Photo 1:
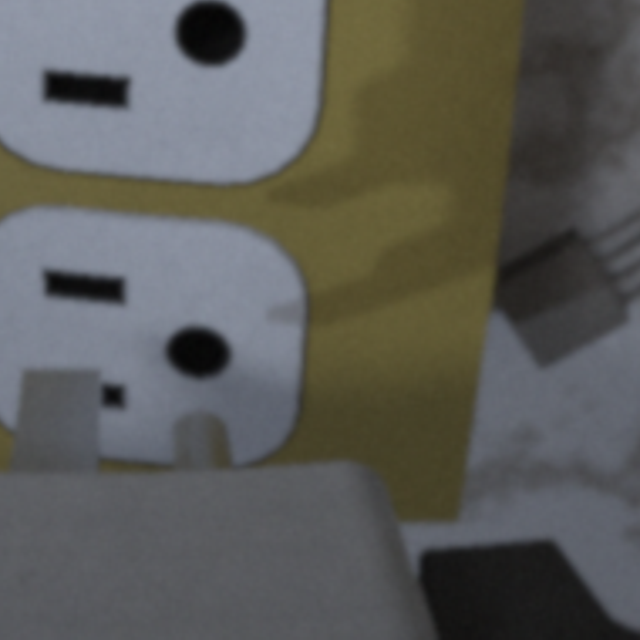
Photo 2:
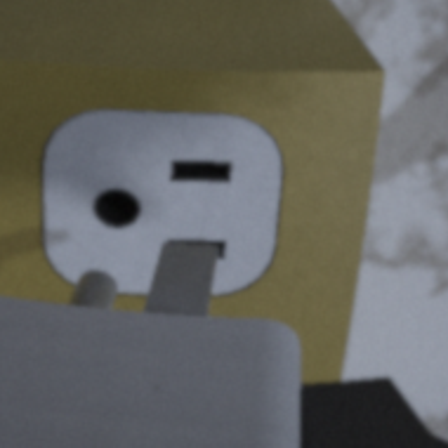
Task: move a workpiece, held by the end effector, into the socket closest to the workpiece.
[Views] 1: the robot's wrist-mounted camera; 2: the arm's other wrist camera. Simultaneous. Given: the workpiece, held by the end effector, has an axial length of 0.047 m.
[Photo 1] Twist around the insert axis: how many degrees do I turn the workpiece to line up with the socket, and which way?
3.1°, clockwise
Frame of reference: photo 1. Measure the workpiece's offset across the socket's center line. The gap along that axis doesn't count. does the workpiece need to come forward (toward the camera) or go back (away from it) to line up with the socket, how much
back, 2 mm
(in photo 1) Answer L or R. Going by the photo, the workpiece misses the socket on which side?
R
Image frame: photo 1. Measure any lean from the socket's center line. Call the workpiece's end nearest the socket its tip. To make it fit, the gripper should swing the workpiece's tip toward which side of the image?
Right
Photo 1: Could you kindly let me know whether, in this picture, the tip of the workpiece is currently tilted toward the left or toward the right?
The tip is tilted toward the left.
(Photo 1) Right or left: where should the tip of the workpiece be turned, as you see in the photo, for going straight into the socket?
right
